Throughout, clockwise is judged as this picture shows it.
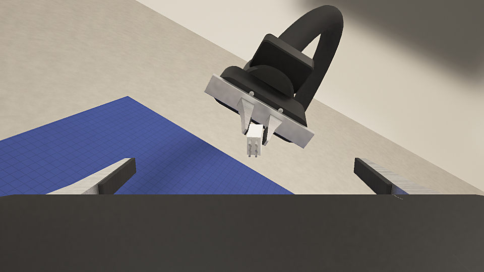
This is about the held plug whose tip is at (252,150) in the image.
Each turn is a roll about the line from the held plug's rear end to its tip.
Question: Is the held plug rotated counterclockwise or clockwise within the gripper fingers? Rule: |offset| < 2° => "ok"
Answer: counterclockwise
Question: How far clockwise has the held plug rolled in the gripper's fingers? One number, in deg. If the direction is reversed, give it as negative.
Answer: -30
